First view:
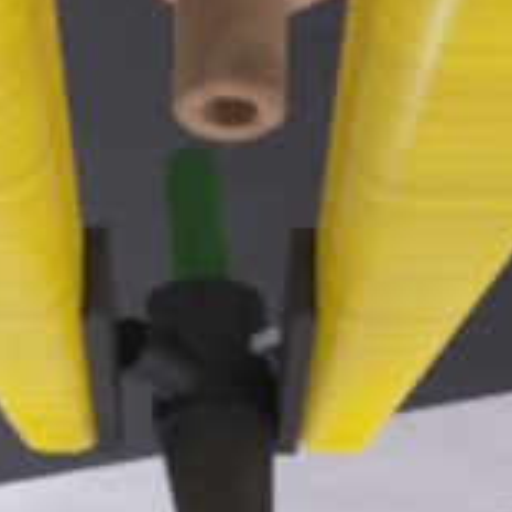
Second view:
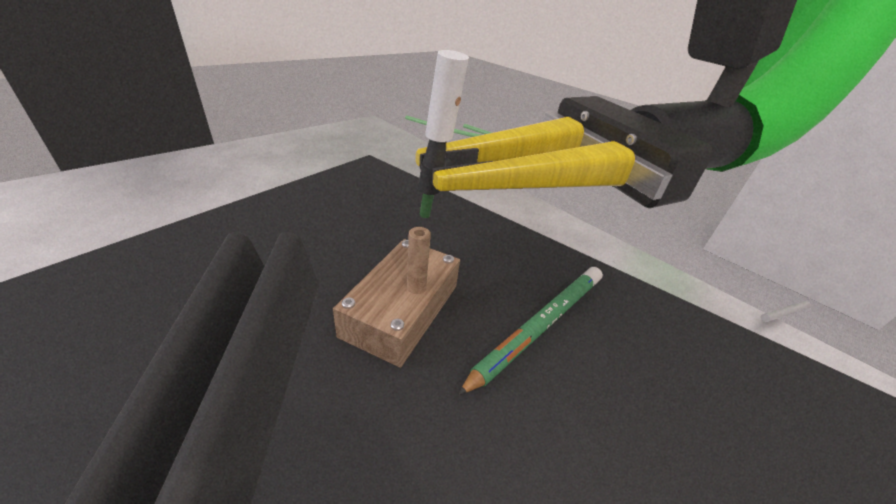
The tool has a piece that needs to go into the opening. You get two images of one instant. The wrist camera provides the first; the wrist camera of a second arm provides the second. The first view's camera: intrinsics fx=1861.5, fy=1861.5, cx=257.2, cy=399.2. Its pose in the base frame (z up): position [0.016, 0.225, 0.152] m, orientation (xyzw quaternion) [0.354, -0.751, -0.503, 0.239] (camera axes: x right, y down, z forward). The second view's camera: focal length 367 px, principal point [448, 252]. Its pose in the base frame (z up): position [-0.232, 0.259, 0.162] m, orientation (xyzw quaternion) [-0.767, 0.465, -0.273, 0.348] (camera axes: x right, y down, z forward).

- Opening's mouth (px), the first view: [229, 113]
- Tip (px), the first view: [190, 162]
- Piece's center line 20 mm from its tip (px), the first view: [209, 357]
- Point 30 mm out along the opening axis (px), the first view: [228, 408]
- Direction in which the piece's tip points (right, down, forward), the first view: [-0.10, -0.90, 0.43]
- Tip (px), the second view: [424, 214]
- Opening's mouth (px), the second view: [419, 232]
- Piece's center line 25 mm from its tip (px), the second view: [433, 169]
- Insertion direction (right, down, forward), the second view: [-0.10, 0.79, 0.61]
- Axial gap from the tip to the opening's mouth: 0.0073 m
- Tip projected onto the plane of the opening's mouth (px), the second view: [423, 227]
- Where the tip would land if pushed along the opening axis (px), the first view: [191, 93]

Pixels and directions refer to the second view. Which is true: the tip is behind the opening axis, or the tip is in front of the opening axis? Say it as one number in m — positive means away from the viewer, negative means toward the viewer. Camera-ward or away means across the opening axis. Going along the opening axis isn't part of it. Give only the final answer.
0.0047

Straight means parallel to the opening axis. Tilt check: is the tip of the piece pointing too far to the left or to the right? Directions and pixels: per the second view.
left

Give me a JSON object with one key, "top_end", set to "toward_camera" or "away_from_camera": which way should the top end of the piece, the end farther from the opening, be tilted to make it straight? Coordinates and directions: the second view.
{"top_end": "away_from_camera"}

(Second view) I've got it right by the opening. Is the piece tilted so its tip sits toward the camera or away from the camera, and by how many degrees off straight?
Tip away from the camera, 4°
